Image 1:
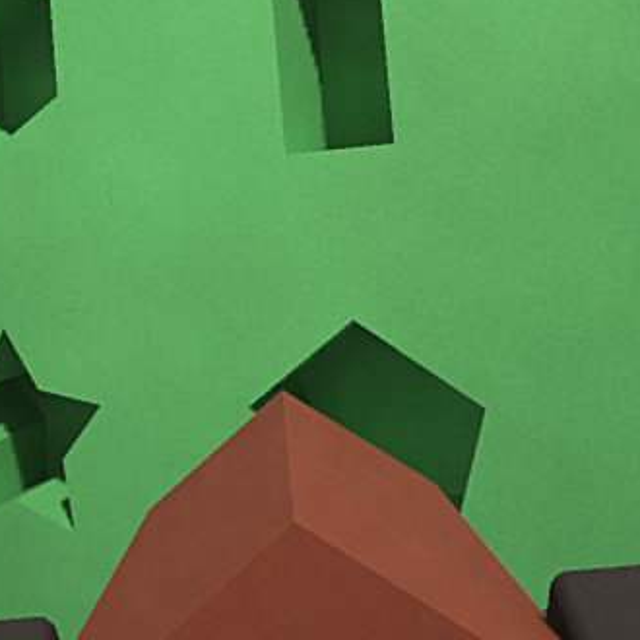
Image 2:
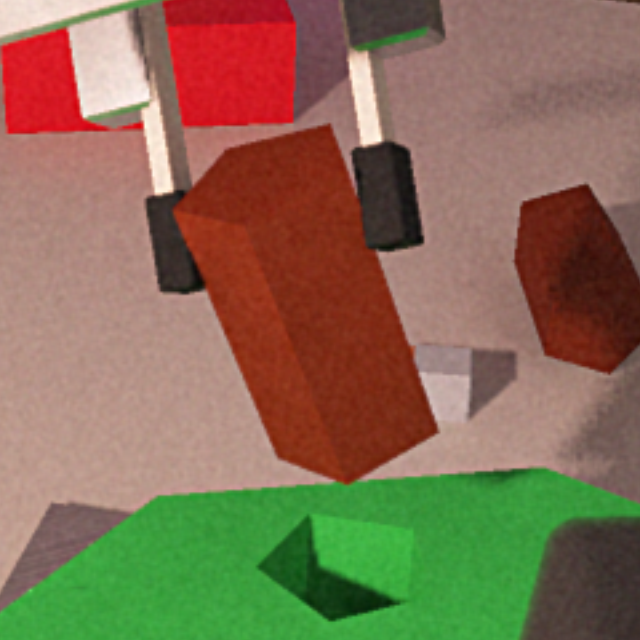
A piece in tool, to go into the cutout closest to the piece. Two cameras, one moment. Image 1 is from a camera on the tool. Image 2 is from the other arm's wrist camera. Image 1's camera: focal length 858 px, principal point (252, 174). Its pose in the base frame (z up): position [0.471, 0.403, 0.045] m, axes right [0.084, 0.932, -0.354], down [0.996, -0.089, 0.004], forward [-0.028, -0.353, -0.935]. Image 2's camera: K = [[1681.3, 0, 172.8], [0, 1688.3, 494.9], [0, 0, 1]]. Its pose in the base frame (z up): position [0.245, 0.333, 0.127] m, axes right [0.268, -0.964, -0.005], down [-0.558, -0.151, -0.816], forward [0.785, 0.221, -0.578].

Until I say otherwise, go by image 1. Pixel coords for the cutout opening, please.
(364, 447)

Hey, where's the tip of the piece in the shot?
(296, 545)

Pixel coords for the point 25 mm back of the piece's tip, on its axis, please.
(304, 636)

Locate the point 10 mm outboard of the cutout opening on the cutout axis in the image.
(347, 470)

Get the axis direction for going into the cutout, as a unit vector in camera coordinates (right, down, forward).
[0.35, 0.00, 0.94]

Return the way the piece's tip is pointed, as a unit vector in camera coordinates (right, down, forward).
[0.02, 0.13, 0.99]

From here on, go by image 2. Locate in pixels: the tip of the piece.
(360, 428)

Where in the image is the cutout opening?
(348, 564)

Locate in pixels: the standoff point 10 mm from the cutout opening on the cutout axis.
(350, 523)

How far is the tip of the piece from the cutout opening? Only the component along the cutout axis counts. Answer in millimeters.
31.1 mm

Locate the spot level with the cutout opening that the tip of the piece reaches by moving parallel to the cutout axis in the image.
(351, 560)

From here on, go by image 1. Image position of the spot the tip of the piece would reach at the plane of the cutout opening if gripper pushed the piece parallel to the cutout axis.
(362, 457)

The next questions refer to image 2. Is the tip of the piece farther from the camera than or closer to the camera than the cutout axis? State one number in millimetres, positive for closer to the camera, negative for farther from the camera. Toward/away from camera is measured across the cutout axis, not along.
-1.3

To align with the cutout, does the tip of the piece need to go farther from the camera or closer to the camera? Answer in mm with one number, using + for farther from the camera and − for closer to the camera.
-1.3

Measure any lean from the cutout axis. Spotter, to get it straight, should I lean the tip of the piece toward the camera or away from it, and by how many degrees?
Toward the camera, 4°

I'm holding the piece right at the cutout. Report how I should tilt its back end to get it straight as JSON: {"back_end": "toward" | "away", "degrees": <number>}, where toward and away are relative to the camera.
{"back_end": "away", "degrees": 4}

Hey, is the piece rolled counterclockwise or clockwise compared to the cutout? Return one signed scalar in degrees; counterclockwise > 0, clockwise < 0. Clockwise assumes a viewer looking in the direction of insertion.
2

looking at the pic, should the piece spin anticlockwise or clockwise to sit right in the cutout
clockwise

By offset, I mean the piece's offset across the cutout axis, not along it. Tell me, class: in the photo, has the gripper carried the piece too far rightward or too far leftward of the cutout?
It has carried it too far rightward.

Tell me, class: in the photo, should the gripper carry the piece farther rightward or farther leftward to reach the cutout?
It should carry it farther leftward.
